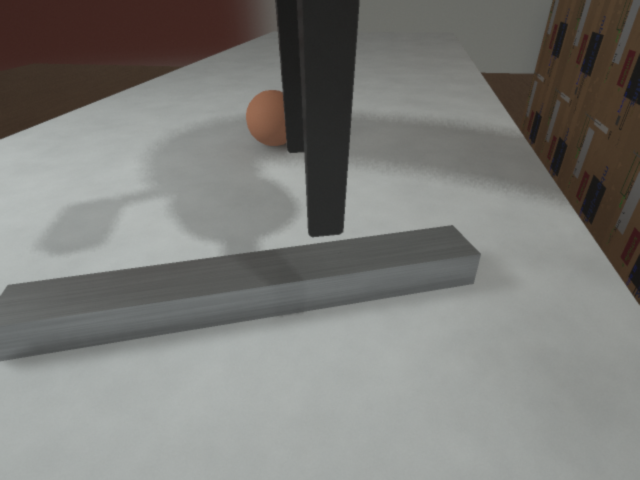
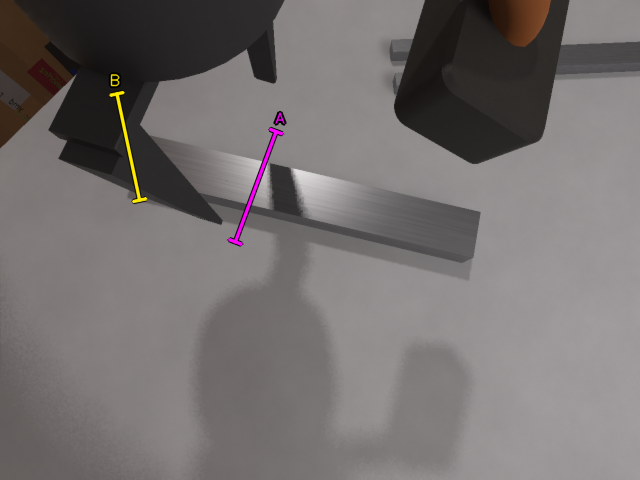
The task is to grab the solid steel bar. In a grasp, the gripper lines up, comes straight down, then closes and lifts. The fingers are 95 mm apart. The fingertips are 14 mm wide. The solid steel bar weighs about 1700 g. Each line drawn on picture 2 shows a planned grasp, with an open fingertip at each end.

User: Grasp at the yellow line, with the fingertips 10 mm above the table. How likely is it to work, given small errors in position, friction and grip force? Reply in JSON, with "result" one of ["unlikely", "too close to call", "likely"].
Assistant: {"result": "unlikely"}
